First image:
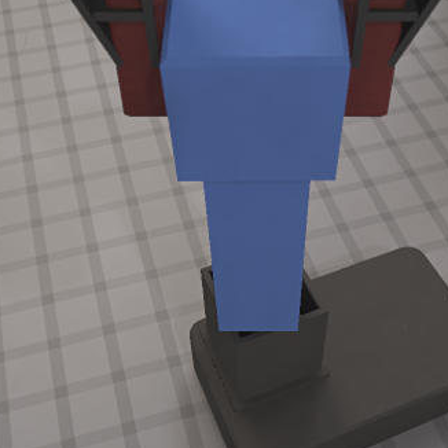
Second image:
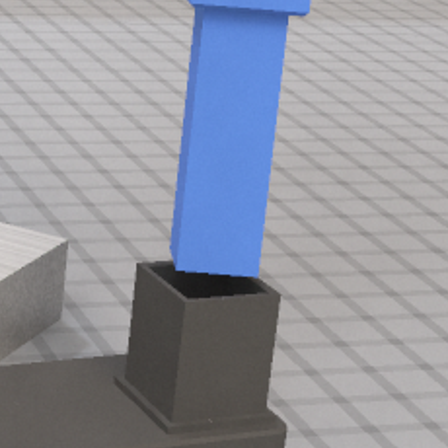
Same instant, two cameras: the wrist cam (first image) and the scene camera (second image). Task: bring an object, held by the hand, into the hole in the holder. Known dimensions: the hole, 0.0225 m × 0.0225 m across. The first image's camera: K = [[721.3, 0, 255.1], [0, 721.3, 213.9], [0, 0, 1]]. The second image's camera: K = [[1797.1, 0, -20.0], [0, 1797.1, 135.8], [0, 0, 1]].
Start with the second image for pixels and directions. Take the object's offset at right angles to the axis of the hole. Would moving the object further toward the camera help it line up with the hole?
Yes
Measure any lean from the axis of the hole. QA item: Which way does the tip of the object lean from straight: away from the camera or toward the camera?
The tip leans 5° toward the camera.
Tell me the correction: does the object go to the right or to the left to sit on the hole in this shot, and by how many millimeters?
To the left, 0.8 millimeters
